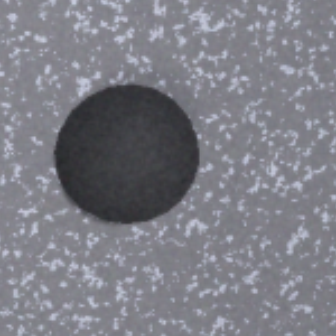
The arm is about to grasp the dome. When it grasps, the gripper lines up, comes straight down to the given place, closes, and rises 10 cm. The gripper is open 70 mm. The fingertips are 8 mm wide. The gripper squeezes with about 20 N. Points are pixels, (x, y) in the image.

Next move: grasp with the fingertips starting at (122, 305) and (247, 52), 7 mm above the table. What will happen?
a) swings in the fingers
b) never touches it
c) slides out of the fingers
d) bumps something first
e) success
c
